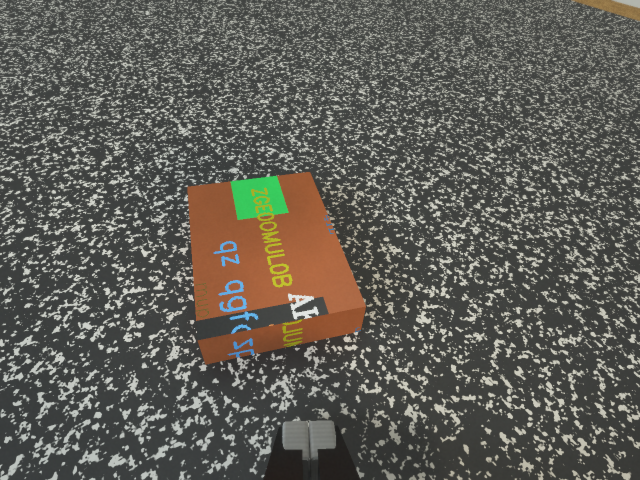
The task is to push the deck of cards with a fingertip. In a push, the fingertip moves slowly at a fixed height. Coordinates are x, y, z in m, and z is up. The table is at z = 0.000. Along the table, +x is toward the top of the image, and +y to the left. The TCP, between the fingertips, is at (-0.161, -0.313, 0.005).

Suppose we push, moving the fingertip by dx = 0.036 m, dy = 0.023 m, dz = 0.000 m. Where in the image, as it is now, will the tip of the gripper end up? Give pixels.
(249, 328)

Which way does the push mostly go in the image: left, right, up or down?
up

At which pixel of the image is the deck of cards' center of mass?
(266, 252)

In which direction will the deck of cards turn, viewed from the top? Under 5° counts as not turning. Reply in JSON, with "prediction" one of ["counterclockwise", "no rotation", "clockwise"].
{"prediction": "clockwise"}
